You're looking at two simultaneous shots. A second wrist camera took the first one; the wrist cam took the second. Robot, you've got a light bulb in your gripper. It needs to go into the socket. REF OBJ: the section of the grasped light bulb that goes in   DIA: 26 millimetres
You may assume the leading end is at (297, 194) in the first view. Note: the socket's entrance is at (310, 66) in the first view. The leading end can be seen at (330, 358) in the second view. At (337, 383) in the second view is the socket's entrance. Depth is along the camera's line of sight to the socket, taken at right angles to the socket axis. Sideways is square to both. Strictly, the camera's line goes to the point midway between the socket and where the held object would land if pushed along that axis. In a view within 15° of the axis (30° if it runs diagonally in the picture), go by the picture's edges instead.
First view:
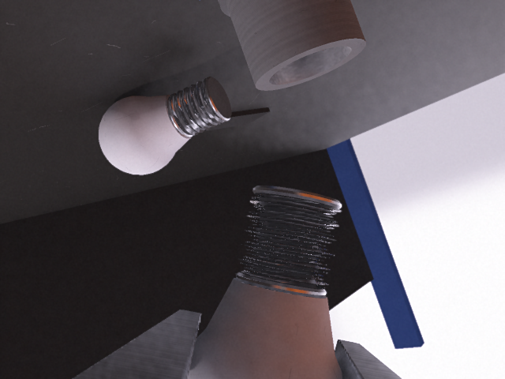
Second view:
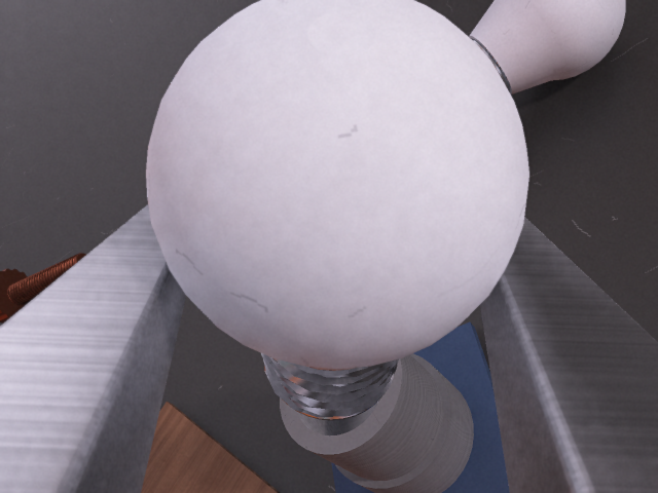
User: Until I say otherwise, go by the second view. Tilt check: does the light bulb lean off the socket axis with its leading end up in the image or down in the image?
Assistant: down

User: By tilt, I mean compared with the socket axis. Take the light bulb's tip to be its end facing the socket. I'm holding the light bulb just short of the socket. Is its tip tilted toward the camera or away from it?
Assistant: Away from the camera.

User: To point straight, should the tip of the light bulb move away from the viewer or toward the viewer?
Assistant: toward

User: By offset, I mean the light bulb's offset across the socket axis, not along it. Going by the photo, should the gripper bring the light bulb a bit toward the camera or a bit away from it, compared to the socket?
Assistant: A bit away from the camera, 21.5 mm.

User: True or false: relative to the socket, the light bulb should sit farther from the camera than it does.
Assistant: True
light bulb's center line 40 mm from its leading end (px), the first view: (270, 339)
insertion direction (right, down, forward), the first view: [-0.33, -0.94, 0.05]
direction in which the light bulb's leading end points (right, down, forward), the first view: [0.19, -0.98, 0.10]
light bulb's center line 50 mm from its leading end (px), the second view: (336, 204)
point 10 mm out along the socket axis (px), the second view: (317, 369)
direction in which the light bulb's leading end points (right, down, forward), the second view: [-0.01, 0.54, 0.84]
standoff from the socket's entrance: 35.9 mm
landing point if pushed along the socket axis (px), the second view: (407, 415)
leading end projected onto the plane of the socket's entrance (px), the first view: (254, 74)

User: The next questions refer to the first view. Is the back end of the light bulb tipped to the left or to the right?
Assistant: left
